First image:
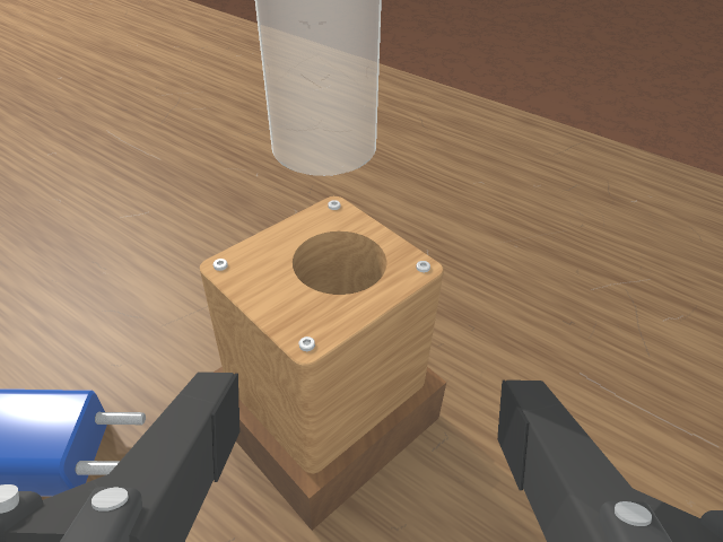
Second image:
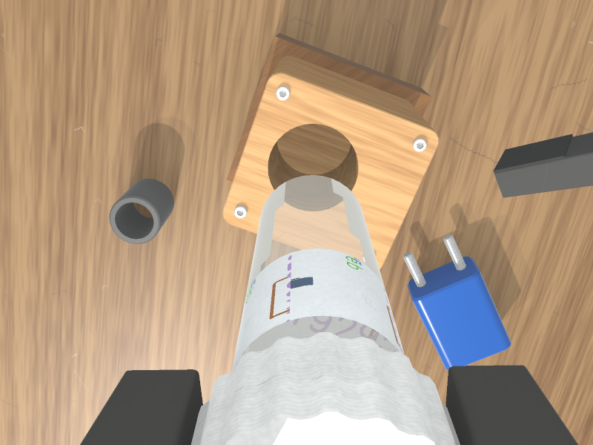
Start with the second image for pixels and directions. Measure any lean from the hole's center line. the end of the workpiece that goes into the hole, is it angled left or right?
left
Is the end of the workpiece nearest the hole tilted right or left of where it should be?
left
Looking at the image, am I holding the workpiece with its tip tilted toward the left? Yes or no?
Yes
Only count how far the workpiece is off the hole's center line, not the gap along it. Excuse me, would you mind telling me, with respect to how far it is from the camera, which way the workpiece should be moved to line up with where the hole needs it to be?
Nearer the camera
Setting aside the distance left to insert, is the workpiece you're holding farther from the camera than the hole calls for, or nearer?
Farther
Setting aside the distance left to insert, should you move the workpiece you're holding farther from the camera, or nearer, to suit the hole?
Nearer
